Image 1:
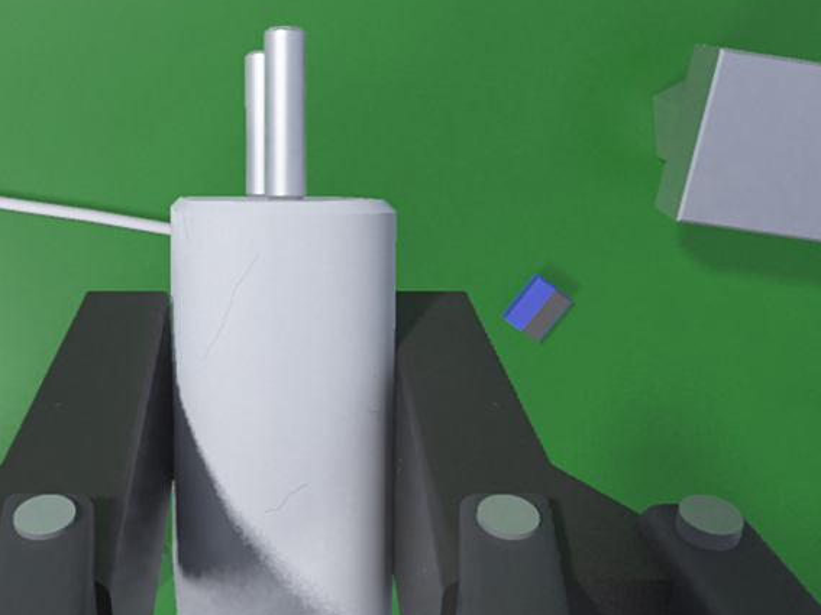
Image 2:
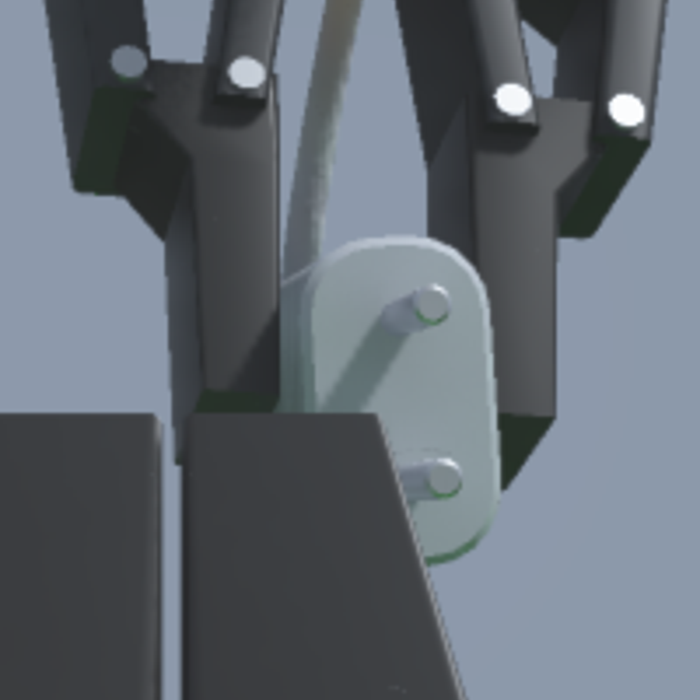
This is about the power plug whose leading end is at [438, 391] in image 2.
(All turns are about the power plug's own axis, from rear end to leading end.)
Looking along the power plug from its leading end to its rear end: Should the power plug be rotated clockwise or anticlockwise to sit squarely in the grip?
clockwise

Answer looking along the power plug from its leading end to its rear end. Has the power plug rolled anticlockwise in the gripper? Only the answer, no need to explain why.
yes

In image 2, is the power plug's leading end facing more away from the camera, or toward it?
toward
